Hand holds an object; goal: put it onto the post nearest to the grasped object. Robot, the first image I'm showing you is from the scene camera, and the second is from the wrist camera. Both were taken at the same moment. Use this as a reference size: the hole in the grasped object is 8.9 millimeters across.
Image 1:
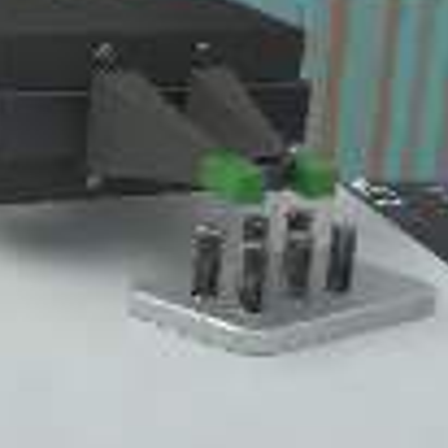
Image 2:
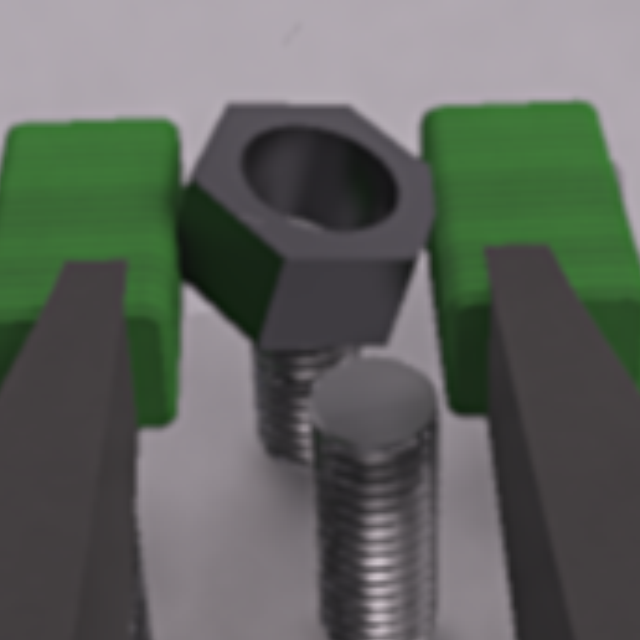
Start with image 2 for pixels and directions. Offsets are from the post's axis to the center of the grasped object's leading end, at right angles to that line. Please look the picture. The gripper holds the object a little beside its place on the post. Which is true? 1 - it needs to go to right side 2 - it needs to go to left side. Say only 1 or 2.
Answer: 1
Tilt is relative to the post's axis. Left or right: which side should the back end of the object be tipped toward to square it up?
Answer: Left
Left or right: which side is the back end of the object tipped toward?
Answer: Right
